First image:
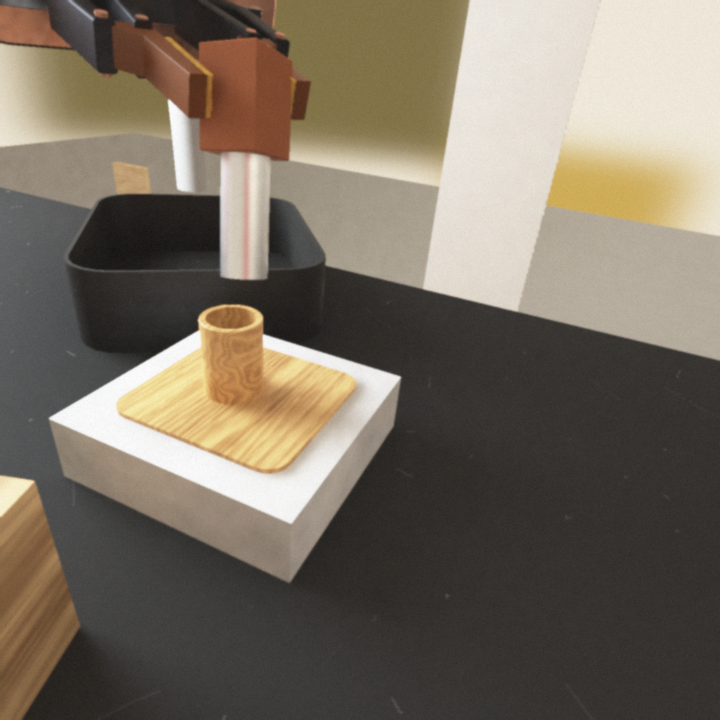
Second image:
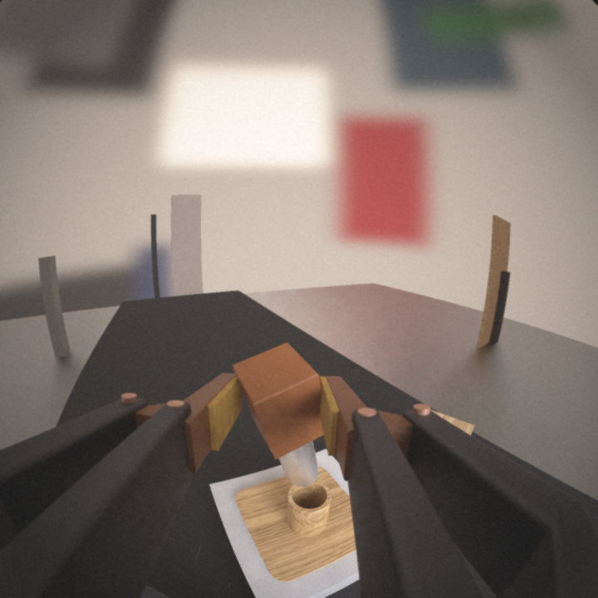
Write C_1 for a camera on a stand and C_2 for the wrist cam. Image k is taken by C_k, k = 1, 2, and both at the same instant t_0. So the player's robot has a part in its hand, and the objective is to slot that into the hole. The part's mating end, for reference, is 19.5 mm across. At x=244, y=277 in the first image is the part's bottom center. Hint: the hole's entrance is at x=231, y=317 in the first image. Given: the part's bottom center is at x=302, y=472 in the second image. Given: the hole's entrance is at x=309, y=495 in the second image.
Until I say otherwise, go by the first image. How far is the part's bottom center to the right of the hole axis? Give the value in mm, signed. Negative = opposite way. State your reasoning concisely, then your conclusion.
Bottom at x=244, y=277, hole at x=231, y=317
Gap along the axis ≈ 19.6 mm
Pushed straight in, it lands at x=245, y=318
Its miss has a component of 14.1 px to the right
Scale that way ≈ 2.31 px/mm
Offset = 14.1 / 2.31 = 6.1 mm
Answer: +6.1
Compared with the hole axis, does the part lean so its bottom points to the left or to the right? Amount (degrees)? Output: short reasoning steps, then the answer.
Bottom at x=244, y=277
50 mm back along its center line: x=246, y=151
If it were straight, that would be at x=240, y=152
The difference has a component of 5.8 px to the right
At about 2.64 px/mm, that's 5.8 / 2.64 = 2.2 mm
Its back end leans asin(2.2 / 50) = 3° that way, so its bottom points to the left
Answer: 3° left
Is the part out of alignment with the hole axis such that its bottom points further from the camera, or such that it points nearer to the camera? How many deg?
16° nearer
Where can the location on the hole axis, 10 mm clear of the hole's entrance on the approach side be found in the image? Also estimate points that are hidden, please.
x=230, y=296
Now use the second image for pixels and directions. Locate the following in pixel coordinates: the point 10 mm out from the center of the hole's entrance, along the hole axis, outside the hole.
x=310, y=486
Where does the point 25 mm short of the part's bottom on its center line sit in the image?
x=296, y=452
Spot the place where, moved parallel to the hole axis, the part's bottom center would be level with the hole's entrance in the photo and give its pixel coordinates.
x=301, y=490
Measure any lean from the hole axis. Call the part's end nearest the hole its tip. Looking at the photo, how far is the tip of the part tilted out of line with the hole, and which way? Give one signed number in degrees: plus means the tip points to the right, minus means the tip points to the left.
8°
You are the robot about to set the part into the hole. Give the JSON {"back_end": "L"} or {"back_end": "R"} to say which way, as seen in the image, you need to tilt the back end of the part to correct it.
{"back_end": "R"}
